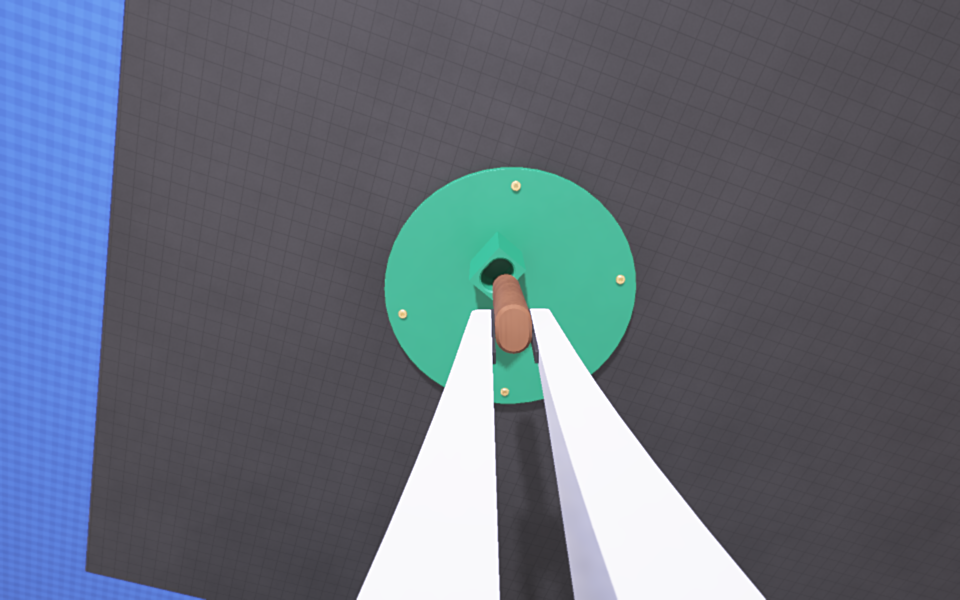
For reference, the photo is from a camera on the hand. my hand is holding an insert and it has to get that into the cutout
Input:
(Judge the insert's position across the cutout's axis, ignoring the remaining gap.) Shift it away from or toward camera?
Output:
Away
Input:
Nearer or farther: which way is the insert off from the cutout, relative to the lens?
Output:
Nearer
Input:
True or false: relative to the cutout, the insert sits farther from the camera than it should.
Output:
False
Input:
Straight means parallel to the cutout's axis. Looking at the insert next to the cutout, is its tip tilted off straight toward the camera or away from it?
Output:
Its tip is tilted off away from the camera.
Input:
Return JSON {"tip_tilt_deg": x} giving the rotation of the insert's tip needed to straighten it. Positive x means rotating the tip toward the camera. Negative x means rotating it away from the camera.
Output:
{"tip_tilt_deg": 9.7}
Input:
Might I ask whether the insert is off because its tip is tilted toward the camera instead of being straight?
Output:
No
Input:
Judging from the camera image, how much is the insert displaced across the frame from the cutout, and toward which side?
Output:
3 mm toward the right
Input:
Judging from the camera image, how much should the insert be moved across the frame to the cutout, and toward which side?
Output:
3 mm toward the left
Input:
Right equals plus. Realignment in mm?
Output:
-3 mm
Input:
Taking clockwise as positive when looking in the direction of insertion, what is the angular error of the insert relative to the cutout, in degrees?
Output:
-42.3°
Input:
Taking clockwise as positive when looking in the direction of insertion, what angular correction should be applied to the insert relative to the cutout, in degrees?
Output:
42.3°
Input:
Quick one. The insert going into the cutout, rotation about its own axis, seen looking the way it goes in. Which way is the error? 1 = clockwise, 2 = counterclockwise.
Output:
2
